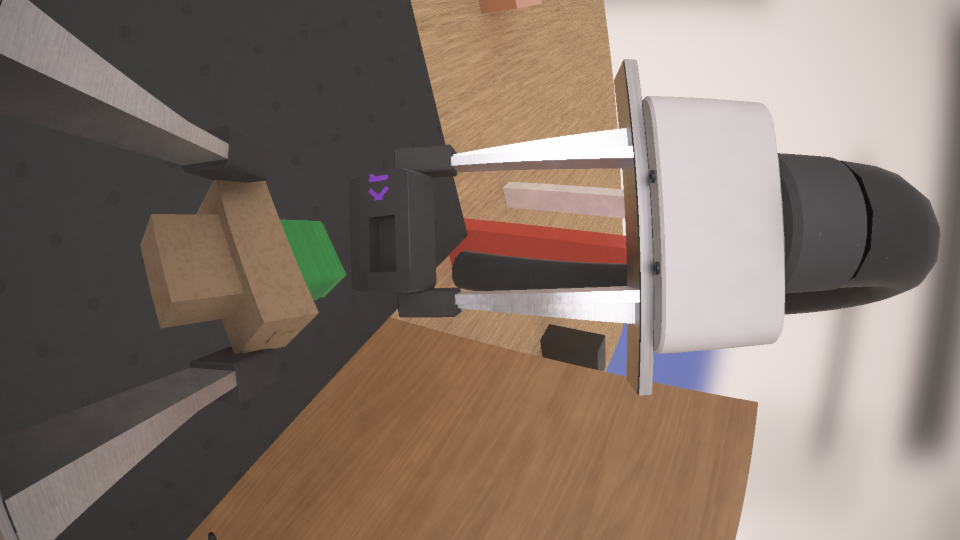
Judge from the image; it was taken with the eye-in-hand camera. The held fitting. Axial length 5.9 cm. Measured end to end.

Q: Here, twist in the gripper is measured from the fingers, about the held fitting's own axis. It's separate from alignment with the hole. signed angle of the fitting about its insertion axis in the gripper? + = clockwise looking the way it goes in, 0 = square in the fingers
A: -32°

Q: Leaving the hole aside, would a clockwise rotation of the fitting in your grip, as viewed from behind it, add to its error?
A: No

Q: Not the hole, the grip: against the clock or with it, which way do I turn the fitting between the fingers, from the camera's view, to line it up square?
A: with

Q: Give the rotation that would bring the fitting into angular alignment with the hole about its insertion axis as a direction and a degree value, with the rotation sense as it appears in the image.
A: clockwise 32 deg

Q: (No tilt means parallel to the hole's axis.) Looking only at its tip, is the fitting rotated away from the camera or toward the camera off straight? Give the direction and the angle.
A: Toward the camera, 2°

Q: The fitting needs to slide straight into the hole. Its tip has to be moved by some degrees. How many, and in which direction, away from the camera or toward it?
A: 2 degrees, away from the camera.

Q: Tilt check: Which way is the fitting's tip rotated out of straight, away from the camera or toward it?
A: The tip is rotated 2° toward the camera.

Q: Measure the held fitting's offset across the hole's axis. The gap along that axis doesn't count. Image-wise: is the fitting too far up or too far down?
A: Too far down

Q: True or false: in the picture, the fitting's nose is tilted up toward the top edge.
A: True
